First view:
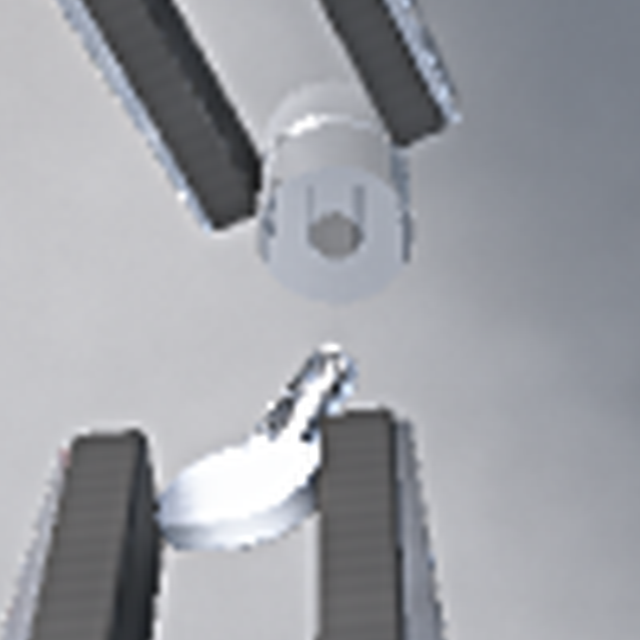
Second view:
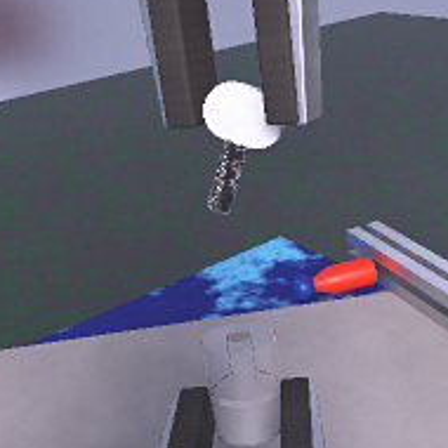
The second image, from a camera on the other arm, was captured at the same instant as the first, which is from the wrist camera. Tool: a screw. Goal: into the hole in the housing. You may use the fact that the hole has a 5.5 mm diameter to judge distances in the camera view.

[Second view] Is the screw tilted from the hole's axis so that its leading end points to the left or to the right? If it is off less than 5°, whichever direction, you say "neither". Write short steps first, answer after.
Leading end at (218, 208)
20 mm back along its center line: (244, 114)
If it were straight, that would be at (205, 107)
The difference has a component of 37.9 px to the right
At about 5.24 px/mm, that's 37.9 / 5.24 = 7.2 mm
Its back end leans asin(7.2 / 20) = 21° that way, so its leading end points to the left
So: left

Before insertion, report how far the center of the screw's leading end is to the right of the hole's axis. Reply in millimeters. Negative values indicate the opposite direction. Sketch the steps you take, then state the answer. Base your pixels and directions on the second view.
Leading end at (218, 208), hole at (238, 336)
Gap along the axis ≈ 29.0 mm
Pushed straight in, it lands at (236, 338)
Its miss has a component of 2.9 px to the left
Scale that way ≈ 4.64 px/mm
Offset = 2.9 / 4.64 = 0.6 mm
So: -0.6

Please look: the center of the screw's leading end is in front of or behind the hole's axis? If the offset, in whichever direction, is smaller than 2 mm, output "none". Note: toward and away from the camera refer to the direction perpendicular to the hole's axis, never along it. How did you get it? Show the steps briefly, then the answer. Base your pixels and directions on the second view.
The second view: leading end at (218, 208), hole at (238, 336)
The first view: leading end at (334, 369), hole at (335, 236)
Let g be the gap along the axis, d the offset away from the second view's camera, and s the offset to the right in the second view
s ≈ -0.6 mm
In the second view it looks 26.2 mm out along the axis: 0.92 g + 0.4 d = 26.2
In the first view it looks -0.1 mm across the axis (right is positive): 0.55 d - 0.83 s = -0.1
Solving: g = 29.0 mm, d = -1.1 mm
So: none

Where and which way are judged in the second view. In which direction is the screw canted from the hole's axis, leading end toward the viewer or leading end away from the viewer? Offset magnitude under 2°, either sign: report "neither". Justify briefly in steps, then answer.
If it were straight, the screw would be seen about 77° from end-on
It's seen about 68° from end-on
Its back end leans 77 - 68 = 9° toward the viewer, so its leading end points away from the viewer
So: away
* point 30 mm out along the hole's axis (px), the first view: (335, 387)
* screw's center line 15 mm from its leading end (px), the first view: (265, 464)
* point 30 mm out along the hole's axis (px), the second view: (221, 202)
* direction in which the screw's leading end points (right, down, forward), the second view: [-0.31, 0.85, 0.43]
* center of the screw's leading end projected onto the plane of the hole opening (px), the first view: (334, 225)
